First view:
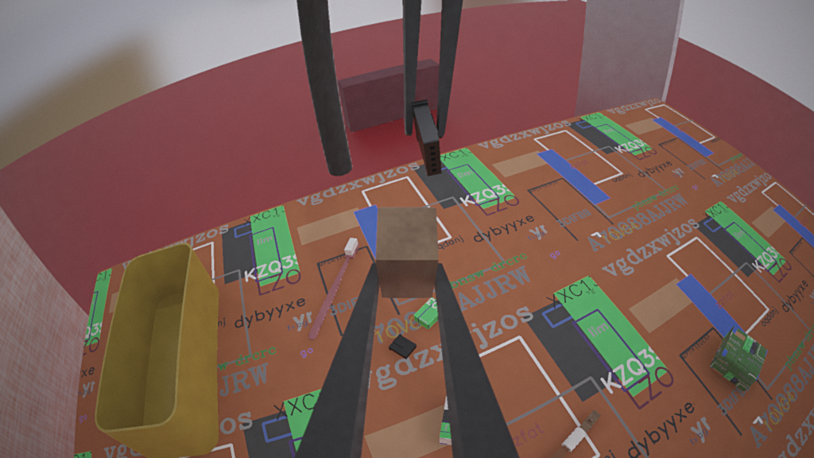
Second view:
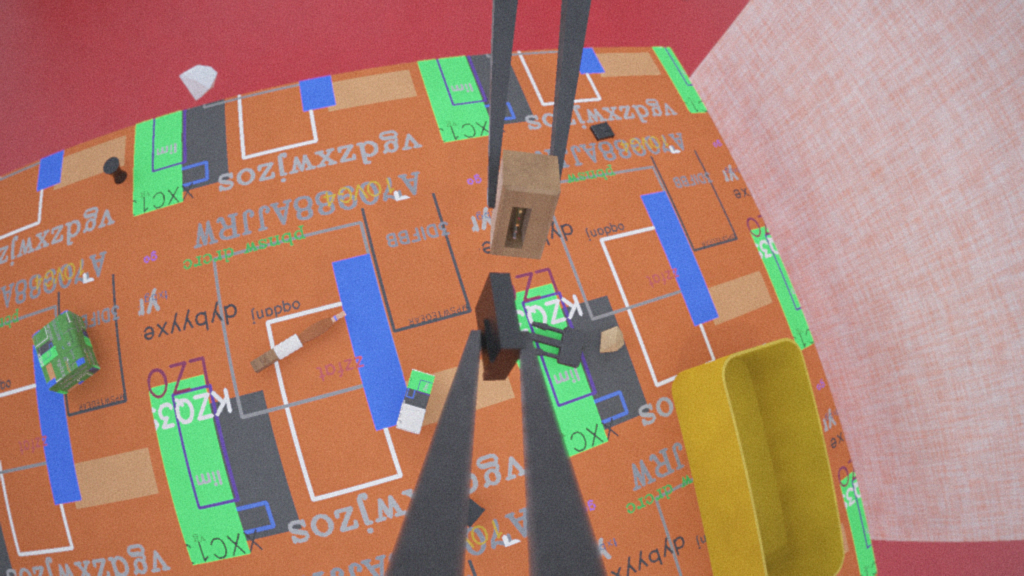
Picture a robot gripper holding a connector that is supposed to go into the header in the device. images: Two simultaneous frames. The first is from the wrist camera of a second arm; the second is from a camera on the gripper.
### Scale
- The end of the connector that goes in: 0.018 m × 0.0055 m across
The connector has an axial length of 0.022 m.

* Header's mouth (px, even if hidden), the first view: [411, 232]
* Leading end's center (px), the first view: [433, 159]
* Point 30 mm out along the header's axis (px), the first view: [411, 160]
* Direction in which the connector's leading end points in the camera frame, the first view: [0.17, 0.83, -0.54]
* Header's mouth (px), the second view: [517, 228]
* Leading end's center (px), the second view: [491, 290]
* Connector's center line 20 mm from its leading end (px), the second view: [502, 358]
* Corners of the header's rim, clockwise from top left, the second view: [512, 206], [532, 208], [521, 248], [503, 247]
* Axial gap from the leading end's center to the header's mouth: 27.5 mm
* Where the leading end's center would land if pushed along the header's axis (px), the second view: [494, 217]
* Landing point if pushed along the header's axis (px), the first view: [436, 226]
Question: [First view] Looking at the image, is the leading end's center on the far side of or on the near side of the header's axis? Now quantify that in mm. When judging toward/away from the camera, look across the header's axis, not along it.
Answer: Near side, 3.6 mm
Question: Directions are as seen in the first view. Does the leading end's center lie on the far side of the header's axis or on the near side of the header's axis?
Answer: Near side
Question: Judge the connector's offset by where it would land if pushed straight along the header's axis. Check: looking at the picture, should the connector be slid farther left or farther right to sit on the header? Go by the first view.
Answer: Farther left
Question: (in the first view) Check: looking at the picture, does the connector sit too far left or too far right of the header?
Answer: Too far right
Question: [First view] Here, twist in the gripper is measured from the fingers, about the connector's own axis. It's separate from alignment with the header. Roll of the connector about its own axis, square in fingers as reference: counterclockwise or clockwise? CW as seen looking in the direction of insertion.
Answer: Clockwise
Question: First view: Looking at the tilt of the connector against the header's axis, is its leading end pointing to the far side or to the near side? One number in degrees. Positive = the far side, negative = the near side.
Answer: -3
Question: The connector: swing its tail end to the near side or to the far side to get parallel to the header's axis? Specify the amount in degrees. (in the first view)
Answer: Near side, 3°
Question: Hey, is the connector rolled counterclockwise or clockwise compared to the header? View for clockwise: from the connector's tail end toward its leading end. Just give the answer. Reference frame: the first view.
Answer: Clockwise
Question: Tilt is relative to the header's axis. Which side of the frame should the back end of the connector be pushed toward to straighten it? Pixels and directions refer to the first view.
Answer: Right
